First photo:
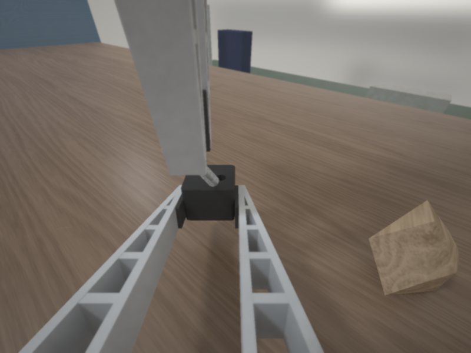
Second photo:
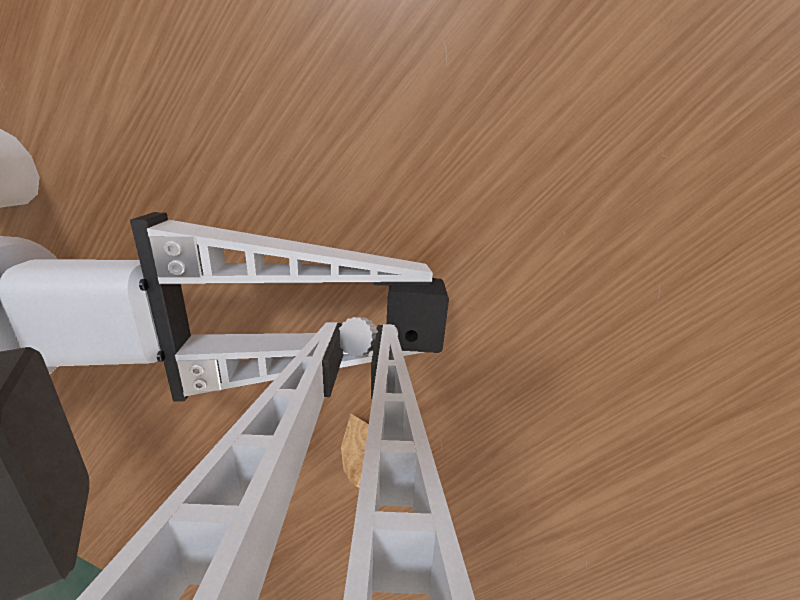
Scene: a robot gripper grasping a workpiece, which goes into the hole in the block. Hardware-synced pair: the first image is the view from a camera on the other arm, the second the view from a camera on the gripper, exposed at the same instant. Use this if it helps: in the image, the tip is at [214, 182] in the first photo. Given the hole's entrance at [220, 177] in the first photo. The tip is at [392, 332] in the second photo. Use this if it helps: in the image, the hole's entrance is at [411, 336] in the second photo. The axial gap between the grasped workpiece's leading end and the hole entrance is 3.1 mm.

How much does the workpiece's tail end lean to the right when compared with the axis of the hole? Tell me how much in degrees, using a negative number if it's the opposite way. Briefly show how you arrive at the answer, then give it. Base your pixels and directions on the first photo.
Tip at [214, 182]
10 mm back along its center line: [205, 172]
If it were straight, that would be at [213, 166]
The difference has a component of 7.9 px to the left
At about 1.94 px/mm, that's 7.9 / 1.94 = 4.1 mm
Its tail end leans asin(4.1 / 10) = 24° that way, so its tip points to the right
So: -24
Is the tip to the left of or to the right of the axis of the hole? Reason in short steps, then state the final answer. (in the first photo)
Tip at [214, 182], hole at [220, 177]
Gap along the axis ≈ 3.1 mm
Pushed straight in, it lands at [214, 186]
Its miss has a component of 6.8 px to the left
Scale that way ≈ 1.74 px/mm
Offset = 6.8 / 1.74 = 3.9 mm
So: Left
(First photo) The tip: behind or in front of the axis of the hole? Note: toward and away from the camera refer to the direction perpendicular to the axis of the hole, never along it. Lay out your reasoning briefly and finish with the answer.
The first photo: tip at [214, 182], hole at [220, 177]
The second photo: tip at [392, 332], hole at [411, 336]
Let g be the gap along the axis, d the offset away from the first photo's camera, and s the offset to the right in the first photo
s ≈ -3.9 mm
In the first photo it looks -2.3 mm out along the axis: 0.83 g + 0.56 d + 0.01 s = -2.3
In the second photo it looks -8.7 mm across the axis (right is positive): 1.0 d + 0.02 s = -8.7
Solving: g = 3.1 mm, d = -8.6 mm
So: In front
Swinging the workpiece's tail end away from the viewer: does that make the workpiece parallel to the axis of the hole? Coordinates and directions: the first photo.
Yes
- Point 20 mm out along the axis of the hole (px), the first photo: [219, 146]
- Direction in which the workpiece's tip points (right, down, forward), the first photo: [0.37, 0.50, 0.78]
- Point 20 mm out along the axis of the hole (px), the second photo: [412, 358]
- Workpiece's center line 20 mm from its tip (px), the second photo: [373, 334]
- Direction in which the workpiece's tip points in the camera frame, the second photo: [0.37, 0.04, 0.93]
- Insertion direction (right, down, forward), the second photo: [0.02, -0.38, 0.93]
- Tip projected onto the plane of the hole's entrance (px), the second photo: [392, 329]
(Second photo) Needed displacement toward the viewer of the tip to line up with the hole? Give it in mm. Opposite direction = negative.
-3.3
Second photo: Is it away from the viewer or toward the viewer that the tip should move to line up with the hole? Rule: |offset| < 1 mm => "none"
Away
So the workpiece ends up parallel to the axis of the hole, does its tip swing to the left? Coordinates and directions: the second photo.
Yes
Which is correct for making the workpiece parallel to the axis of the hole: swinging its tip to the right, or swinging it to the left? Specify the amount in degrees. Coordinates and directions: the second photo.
21° left
